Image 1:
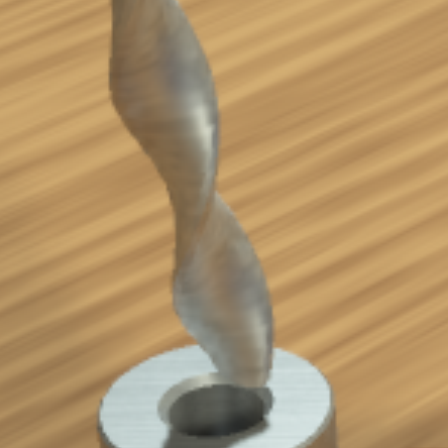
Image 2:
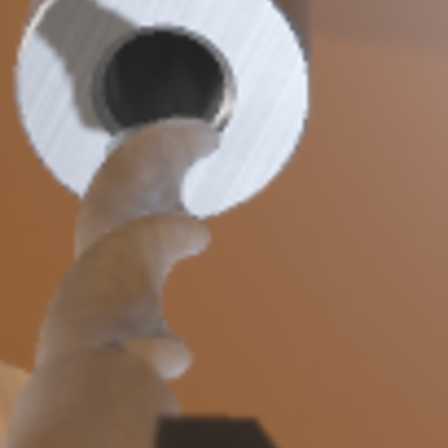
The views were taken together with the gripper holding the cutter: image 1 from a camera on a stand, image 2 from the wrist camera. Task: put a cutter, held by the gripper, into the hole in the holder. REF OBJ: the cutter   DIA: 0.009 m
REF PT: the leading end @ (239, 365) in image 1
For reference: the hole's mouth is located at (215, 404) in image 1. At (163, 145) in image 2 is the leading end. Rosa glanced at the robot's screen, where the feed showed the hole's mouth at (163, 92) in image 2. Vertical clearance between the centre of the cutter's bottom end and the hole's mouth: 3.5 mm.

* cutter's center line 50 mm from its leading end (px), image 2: (104, 394)
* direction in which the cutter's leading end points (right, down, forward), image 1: [0.15, 0.76, 0.64]
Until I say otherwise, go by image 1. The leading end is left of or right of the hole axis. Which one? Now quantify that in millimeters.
right, 3 mm
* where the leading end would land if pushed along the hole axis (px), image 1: (242, 395)
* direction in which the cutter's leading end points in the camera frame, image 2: [0.03, -0.25, 0.97]
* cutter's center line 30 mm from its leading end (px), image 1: (164, 97)
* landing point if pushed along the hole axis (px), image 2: (165, 126)
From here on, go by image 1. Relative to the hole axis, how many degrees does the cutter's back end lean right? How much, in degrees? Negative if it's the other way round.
-8
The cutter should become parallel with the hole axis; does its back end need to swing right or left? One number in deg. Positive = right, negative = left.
+8
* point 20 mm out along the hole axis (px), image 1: (195, 220)
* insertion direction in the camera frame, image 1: [0.02, 0.82, 0.57]
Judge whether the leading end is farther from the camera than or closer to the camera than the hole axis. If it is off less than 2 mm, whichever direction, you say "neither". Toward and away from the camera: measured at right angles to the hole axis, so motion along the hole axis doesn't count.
neither
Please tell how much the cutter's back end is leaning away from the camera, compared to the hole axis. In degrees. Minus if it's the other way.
-4
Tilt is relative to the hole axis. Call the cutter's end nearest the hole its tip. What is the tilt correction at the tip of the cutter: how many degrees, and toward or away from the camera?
4° toward the camera
